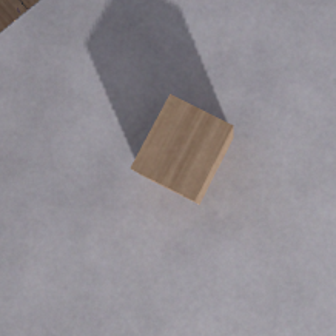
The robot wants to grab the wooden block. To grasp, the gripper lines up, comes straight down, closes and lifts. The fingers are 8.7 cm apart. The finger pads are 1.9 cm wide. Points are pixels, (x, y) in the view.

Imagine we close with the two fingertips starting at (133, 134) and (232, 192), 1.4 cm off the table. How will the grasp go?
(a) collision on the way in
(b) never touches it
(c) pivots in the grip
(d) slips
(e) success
e
